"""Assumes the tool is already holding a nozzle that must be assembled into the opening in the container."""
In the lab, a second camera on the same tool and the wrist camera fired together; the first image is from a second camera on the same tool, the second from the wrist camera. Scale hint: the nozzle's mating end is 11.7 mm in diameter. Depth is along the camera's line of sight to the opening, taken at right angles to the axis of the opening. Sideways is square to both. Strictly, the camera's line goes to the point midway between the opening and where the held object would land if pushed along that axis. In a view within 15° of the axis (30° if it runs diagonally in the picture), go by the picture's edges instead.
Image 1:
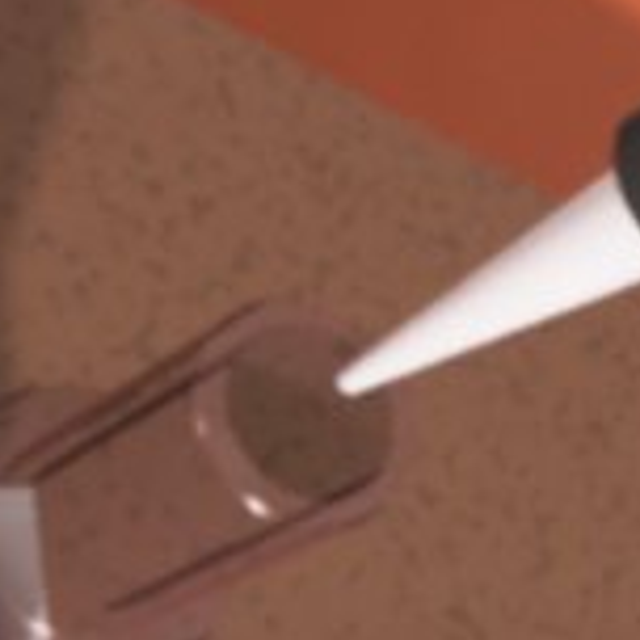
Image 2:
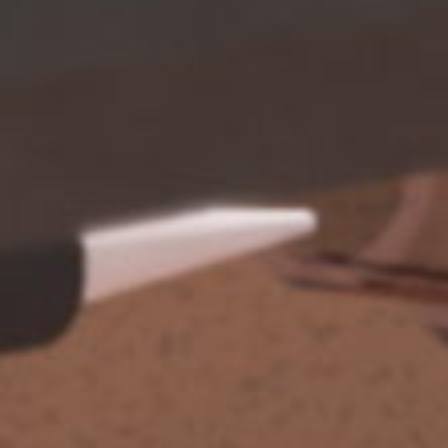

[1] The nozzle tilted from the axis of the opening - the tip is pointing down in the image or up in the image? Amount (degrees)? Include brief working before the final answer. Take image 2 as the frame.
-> Tip at (307, 222)
30 mm back along its center line: (123, 248)
If it were straight, that would be at (153, 196)
The difference has a component of 58.1 px down in the image
At about 9.25 px/mm, that's 58.1 / 9.25 = 6.3 mm
Its back end leans asin(6.3 / 30) = 12° that way, so its tip points up in the image
So: up, 12 degrees

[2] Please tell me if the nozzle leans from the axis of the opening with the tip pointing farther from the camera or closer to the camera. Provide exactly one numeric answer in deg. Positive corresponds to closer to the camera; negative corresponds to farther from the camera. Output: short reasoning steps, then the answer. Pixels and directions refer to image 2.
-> Tip at (307, 222)
30 mm back along its center line: (123, 248)
If it were straight, that would be at (153, 196)
The difference has a component of 21.5 px farther from the camera
At about 7.3 px/mm, that's 21.5 / 7.3 = 2.9 mm
Its back end leans asin(2.9 / 30) = 6° that way, so its tip points closer to the camera
So: 6

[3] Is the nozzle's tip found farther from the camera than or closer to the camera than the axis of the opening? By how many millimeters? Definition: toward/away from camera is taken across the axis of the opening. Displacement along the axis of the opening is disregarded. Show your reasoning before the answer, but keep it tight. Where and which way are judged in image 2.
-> Image 2: tip at (307, 222), opening at (329, 183)
Image 1: tip at (347, 382), opening at (313, 410)
Let g be the gap along the axis, d the offset away from image 2's camera, and s the offset downward in image 2
s ≈ 5.1 mm
In image 2 it looks 1.2 mm out along the axis: 0.53 g + 0.85 d - 0.02 s = 1.2
In image 1 it looks -0.8 mm across the axis (down is positive): 0.91 d - 0.4 s = -0.8
Solving: g = 0.3 mm, d = 1.4 mm
So: farther, 1.4 mm

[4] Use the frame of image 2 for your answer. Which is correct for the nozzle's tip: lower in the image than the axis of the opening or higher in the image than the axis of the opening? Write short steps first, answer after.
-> Tip at (307, 222), opening at (329, 183)
Gap along the axis ≈ 0.4 mm
Pushed straight in, it lands at (309, 223)
Its miss has a component of 43.3 px down in the image
Scale that way ≈ 8.54 px/mm
Offset = 43.3 / 8.54 = 5.1 mm
So: lower
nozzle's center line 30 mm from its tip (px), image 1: (564, 261)
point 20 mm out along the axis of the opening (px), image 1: (429, 345)
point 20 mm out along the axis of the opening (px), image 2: (231, 162)
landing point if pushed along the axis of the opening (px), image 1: (344, 384)
